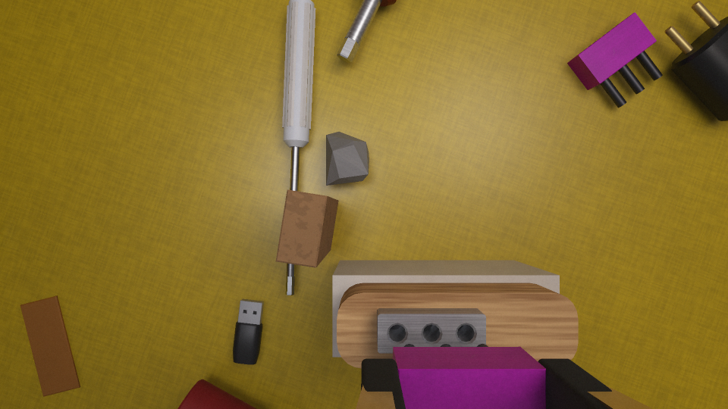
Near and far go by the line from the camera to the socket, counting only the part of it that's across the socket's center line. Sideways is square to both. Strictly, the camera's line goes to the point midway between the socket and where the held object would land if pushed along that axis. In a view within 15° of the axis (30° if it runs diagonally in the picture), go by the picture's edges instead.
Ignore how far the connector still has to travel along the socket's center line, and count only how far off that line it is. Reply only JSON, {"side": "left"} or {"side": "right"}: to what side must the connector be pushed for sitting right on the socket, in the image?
{"side": "left"}
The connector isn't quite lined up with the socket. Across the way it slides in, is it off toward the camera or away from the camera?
away
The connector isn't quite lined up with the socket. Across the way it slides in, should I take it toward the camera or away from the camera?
toward
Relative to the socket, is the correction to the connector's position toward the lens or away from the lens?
Toward the lens
